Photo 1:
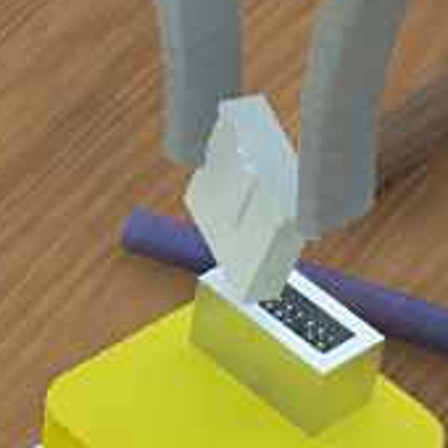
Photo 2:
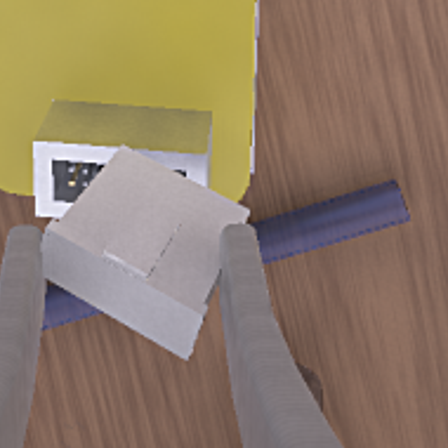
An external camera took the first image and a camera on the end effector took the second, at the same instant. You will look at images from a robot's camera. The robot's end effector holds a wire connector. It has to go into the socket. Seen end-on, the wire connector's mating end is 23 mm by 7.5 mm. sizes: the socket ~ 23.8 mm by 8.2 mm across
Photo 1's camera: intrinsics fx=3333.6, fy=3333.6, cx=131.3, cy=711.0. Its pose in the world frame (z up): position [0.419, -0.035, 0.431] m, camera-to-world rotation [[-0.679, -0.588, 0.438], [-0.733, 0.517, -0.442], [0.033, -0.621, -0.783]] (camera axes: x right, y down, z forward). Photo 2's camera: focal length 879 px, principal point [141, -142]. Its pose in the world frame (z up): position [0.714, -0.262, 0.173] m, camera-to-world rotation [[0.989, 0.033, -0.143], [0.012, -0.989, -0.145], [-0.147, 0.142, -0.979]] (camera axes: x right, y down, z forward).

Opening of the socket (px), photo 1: [290, 307]
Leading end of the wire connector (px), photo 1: [230, 249]
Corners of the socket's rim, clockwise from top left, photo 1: [225, 279], [259, 260], [357, 335], [323, 355]
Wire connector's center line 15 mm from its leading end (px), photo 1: [255, 194]
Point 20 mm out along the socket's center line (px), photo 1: [306, 216]
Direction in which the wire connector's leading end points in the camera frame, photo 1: [-0.25, 0.49, 0.84]
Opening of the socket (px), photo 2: [118, 186]
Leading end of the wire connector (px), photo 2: [179, 193]
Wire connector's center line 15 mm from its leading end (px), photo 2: [143, 248]
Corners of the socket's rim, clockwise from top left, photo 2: [52, 159], [186, 170], [186, 213], [53, 201]
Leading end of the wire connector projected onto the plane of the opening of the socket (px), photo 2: [183, 168]
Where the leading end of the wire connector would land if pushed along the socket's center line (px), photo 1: [225, 282]

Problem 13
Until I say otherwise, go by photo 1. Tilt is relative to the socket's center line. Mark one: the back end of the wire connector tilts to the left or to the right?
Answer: right

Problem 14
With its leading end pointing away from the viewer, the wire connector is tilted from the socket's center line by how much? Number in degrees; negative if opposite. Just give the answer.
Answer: +10

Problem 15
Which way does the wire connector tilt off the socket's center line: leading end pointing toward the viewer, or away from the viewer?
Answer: Away

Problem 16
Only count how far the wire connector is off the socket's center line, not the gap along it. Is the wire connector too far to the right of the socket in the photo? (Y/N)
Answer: N

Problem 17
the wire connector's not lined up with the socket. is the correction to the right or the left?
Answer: to the right

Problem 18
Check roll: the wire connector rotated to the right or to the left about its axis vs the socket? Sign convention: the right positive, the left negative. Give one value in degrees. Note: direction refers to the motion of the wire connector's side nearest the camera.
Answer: -16

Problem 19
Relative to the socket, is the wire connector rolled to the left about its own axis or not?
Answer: Yes

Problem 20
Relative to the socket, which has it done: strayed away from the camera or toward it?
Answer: away

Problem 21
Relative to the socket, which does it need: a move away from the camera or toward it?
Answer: toward

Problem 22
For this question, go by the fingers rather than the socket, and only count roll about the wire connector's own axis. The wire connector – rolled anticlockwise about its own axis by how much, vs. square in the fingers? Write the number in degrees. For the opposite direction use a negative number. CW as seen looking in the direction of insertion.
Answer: -16

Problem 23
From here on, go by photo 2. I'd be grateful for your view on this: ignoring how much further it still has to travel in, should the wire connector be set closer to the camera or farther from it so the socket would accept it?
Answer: farther

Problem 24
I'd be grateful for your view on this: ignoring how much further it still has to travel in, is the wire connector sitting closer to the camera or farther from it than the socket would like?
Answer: closer
